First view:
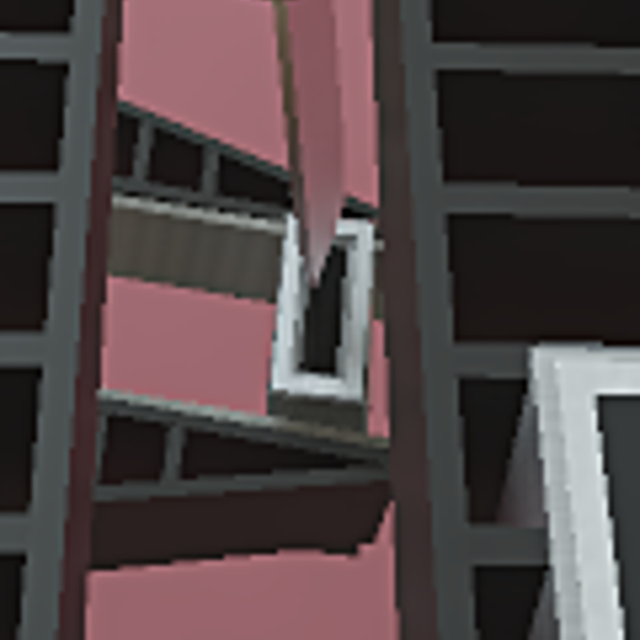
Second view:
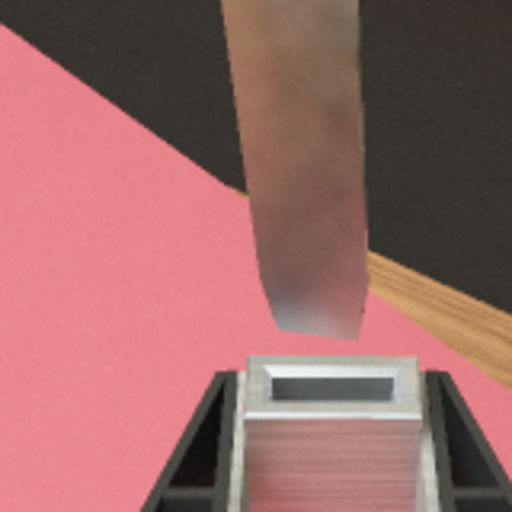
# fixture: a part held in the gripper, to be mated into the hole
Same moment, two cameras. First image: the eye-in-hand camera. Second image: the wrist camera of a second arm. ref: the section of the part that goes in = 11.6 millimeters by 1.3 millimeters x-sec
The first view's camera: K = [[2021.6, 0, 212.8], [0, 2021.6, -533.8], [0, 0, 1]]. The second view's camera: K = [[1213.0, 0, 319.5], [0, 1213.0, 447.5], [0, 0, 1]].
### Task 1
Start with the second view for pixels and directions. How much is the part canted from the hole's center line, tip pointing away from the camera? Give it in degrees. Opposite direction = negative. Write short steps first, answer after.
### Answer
If it were straight, the part would be seen about 46° from end-on
It's seen about 43° from end-on
Its rear end leans 46 - 43 = 3° toward the camera, so its tip points away from the camera
Answer: 3
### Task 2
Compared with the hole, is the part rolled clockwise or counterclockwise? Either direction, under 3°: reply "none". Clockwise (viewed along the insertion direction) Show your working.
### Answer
Across its tip, its midline runs from (278, 328) to (359, 339)
Matched to the hole, that would run from (277, 335) to (359, 332)
So it's rolled about 13° clockwise
Answer: clockwise
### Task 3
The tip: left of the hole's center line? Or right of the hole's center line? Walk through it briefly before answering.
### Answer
Tip at (318, 333), hole at (332, 383)
Gap along the axis ≈ 7.9 mm
Pushed straight in, it lands at (318, 383)
Its miss has a component of 14.1 px left
Scale that way ≈ 8.67 px/mm
Offset = 14.1 / 8.67 = 1.6 mm
Answer: left
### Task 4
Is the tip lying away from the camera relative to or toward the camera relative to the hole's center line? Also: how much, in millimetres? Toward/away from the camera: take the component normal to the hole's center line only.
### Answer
0.0 mm
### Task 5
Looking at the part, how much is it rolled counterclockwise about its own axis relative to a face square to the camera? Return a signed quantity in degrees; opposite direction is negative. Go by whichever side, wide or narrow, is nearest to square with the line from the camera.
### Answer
-17
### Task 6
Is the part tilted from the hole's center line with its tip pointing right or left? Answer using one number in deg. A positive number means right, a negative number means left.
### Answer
3
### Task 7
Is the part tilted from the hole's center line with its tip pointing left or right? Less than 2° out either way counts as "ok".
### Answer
right
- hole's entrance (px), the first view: (324, 303)
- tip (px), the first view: (326, 248)
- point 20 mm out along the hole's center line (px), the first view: (325, 196)
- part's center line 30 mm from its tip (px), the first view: (309, 58)
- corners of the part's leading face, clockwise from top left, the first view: (336, 210), (342, 211), (315, 287), (309, 285)
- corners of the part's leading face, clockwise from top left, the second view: (279, 326), (359, 337), (358, 341), (277, 330)
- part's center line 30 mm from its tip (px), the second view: (298, 108)
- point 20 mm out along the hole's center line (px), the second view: (334, 248)
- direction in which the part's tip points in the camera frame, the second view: [0.06, 0.61, 0.79]
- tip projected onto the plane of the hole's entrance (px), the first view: (325, 288)
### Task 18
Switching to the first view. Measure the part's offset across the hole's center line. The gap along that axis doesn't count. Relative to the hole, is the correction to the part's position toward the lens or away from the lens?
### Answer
Toward the lens
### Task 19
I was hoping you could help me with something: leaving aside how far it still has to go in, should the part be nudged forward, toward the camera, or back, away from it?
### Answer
forward
